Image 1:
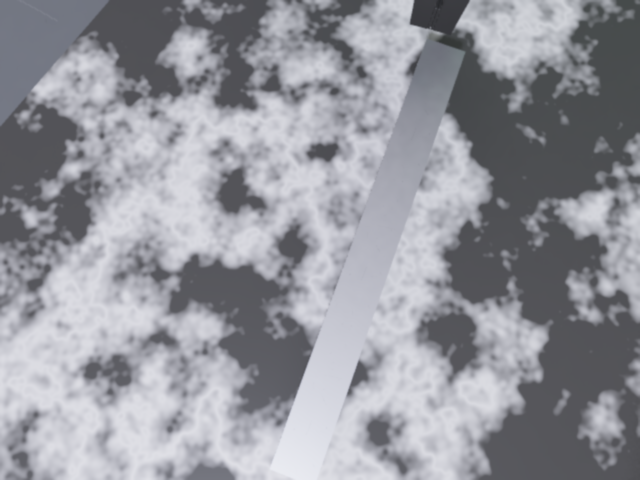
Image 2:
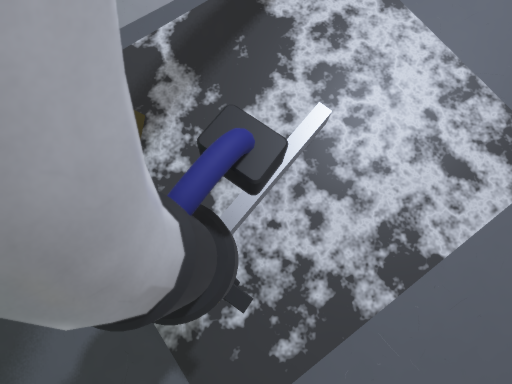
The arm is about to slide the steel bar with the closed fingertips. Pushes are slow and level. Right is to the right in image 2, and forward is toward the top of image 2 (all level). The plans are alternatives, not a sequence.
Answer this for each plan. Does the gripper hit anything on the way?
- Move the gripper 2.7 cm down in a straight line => Yes
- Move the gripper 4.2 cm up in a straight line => No
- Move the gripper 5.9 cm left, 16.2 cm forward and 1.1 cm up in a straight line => Yes
